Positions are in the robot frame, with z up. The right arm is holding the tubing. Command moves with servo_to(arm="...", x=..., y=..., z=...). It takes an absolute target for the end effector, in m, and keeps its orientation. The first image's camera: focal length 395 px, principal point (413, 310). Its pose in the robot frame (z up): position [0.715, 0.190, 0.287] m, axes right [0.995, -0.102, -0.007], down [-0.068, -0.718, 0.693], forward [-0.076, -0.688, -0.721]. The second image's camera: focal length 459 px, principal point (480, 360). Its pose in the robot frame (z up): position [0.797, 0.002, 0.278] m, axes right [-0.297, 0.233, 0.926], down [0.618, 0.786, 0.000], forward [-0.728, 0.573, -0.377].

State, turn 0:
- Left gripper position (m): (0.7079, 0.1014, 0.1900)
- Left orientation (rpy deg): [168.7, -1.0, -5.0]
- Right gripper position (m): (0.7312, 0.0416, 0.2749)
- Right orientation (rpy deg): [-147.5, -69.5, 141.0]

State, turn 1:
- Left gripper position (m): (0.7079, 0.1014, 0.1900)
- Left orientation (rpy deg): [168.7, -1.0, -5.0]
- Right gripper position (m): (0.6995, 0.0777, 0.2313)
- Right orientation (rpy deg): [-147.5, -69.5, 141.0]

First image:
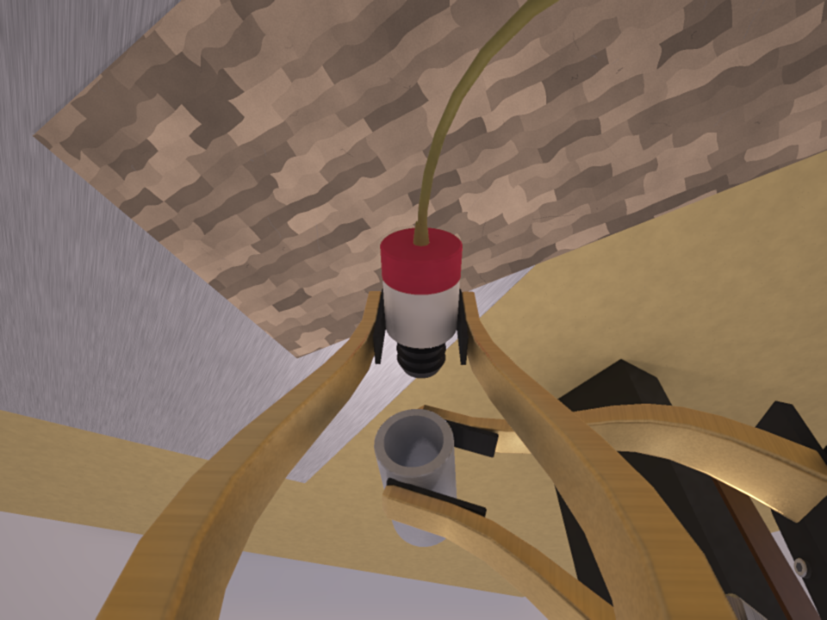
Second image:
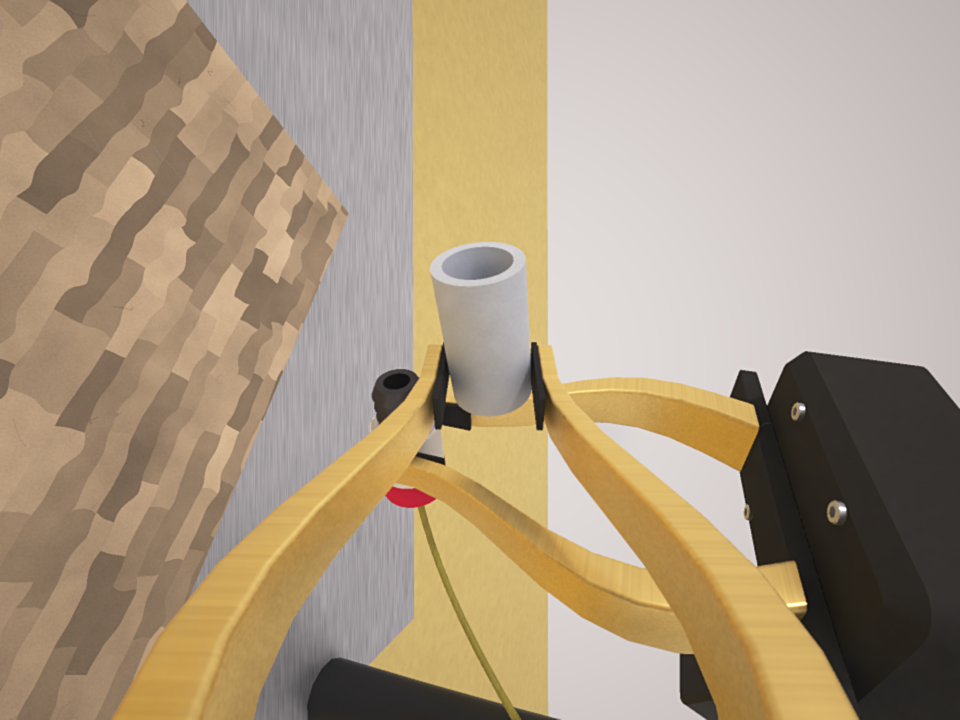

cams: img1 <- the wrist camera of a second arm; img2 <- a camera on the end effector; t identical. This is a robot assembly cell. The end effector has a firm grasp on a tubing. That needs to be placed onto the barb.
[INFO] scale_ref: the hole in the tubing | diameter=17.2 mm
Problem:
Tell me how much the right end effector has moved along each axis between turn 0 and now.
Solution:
(-0.0317, 0.0361, -0.0436)
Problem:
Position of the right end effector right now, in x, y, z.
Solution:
(0.6995, 0.0777, 0.2313)
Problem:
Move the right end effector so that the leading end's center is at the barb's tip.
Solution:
servo_to(arm="right", x=0.7015, y=0.0736, z=0.2014)
